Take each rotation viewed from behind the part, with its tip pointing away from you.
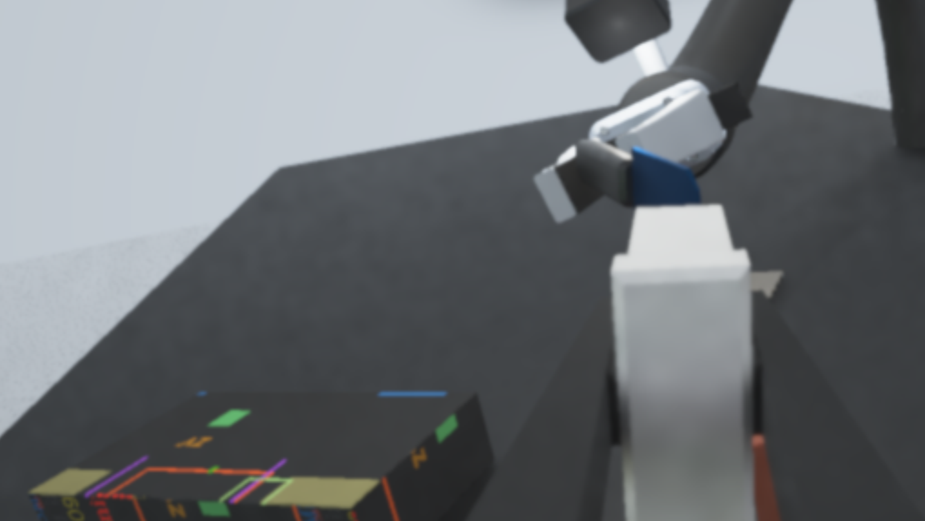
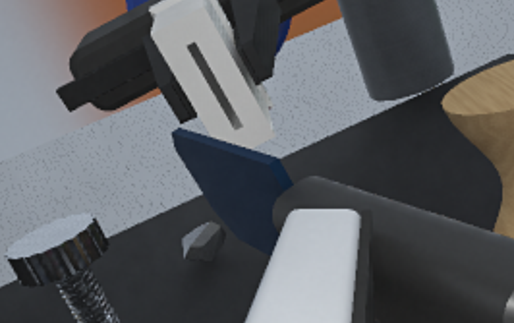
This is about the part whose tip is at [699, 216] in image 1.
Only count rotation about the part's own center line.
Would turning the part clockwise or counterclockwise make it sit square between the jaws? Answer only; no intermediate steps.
clockwise
